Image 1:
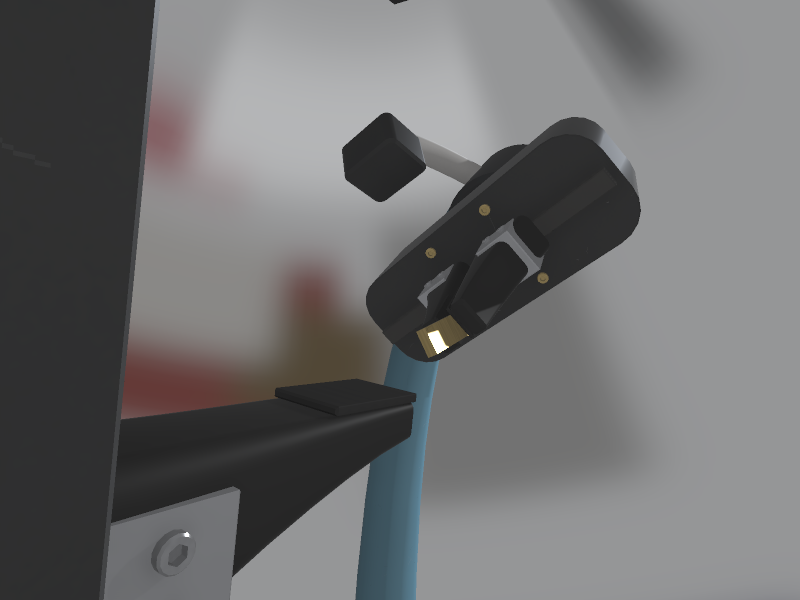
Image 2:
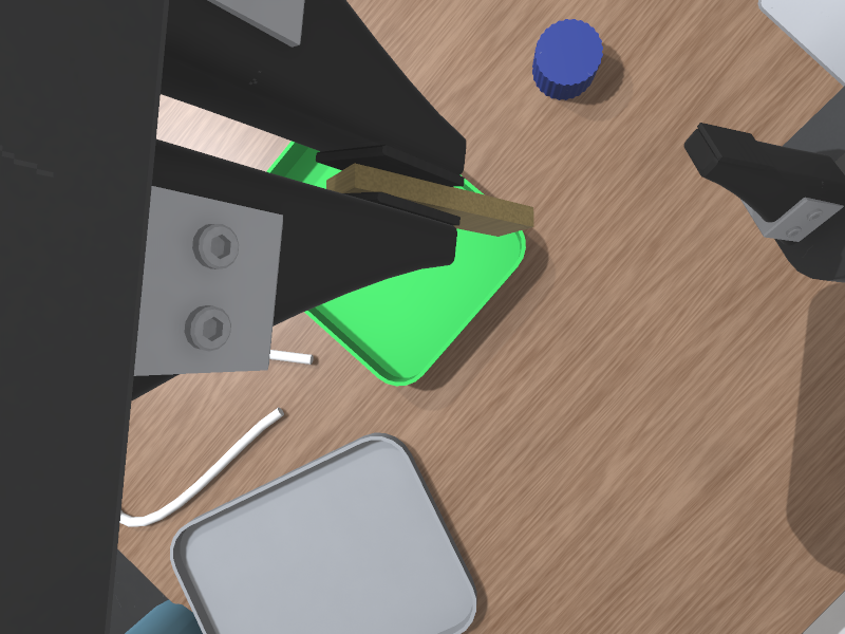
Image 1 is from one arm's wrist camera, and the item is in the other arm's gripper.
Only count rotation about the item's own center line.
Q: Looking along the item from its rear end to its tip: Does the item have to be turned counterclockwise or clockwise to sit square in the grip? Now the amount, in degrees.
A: 9° clockwise
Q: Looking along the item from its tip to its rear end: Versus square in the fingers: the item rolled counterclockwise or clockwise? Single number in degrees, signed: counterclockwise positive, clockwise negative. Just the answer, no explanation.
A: -9
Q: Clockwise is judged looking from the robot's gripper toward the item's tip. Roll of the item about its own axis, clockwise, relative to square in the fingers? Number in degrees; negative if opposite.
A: -9
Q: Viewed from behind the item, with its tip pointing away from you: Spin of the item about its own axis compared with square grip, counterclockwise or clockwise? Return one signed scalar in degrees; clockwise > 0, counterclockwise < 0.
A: -9
